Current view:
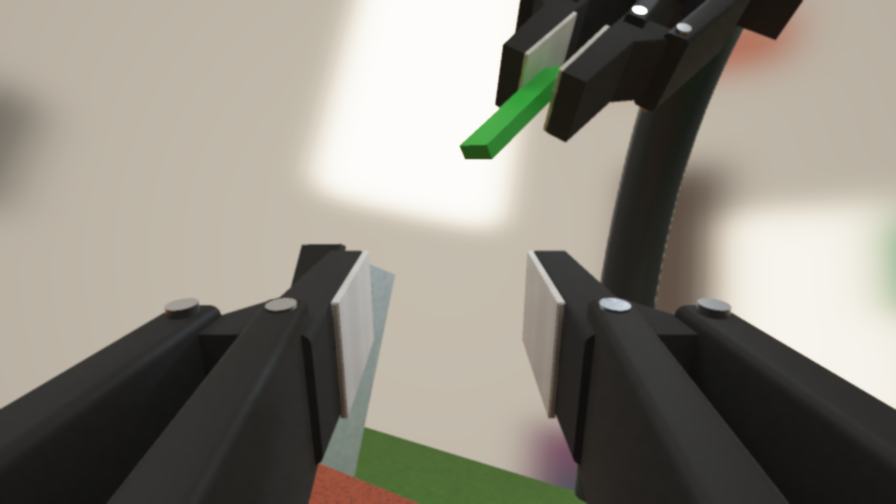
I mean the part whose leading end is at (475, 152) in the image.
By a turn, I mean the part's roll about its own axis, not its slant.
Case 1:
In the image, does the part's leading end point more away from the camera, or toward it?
toward
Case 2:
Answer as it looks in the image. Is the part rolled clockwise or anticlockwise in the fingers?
anticlockwise
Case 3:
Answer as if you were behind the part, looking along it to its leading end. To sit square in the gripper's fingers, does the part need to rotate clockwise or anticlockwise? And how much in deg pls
anticlockwise, 32°
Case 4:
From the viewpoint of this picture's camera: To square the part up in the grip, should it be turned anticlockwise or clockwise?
clockwise
